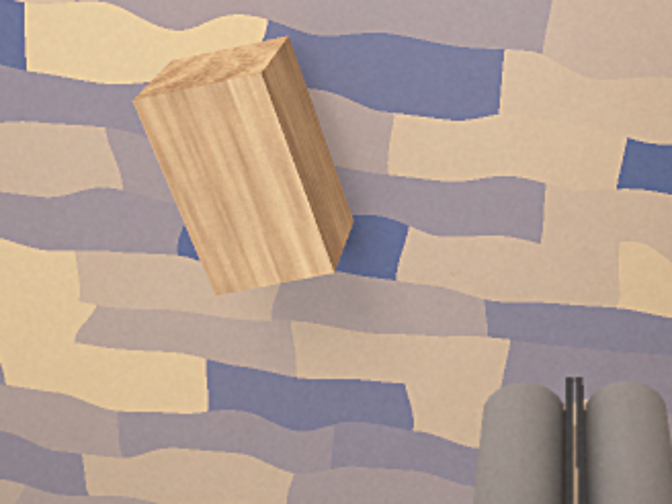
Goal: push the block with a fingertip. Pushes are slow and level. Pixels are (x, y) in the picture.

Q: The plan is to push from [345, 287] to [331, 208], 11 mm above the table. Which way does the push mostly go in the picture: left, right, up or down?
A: up

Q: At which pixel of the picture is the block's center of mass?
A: [252, 165]

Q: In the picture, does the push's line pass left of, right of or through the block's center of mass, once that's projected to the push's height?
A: Right of it

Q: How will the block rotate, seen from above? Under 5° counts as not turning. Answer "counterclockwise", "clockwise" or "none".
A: counterclockwise
